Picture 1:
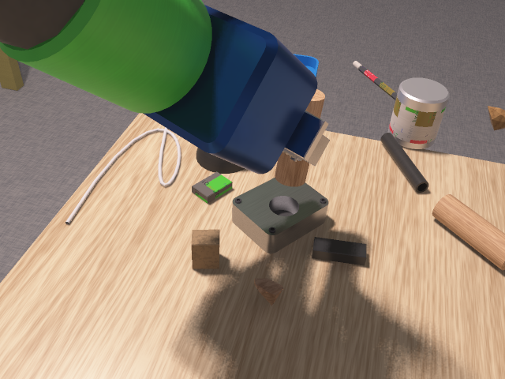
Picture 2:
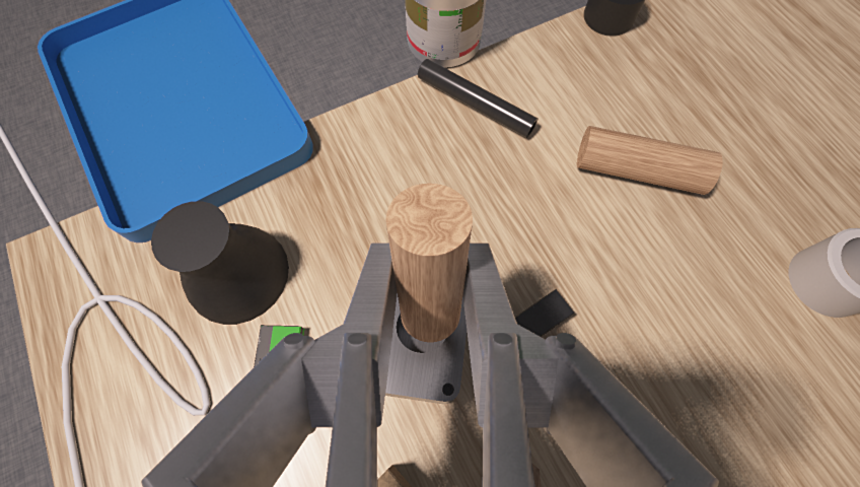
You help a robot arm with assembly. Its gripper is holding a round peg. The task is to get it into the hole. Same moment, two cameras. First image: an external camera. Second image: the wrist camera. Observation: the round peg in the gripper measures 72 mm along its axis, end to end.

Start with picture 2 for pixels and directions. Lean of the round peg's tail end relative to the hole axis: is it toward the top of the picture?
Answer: yes
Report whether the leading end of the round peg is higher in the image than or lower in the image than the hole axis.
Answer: lower
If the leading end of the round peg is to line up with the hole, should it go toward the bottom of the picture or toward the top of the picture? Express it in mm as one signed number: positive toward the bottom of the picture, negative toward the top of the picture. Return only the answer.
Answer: -2
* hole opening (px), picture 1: x=284, y=205
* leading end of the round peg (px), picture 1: x=290, y=178
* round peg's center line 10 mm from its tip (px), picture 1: x=292, y=167
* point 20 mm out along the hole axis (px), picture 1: x=286, y=187
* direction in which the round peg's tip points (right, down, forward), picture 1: [-0.15, 0.82, 0.55]
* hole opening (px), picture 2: x=422, y=326
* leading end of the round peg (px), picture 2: x=430, y=313
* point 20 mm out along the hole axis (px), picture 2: x=421, y=317
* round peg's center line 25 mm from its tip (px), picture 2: x=430, y=288
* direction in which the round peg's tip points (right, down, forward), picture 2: [0.01, 0.50, 0.86]
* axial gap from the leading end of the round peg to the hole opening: 33 mm
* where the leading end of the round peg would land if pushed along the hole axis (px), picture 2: x=430, y=329
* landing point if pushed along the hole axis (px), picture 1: x=286, y=209
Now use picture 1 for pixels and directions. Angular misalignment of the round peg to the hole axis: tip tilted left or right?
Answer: left
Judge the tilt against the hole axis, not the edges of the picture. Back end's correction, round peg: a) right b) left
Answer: b
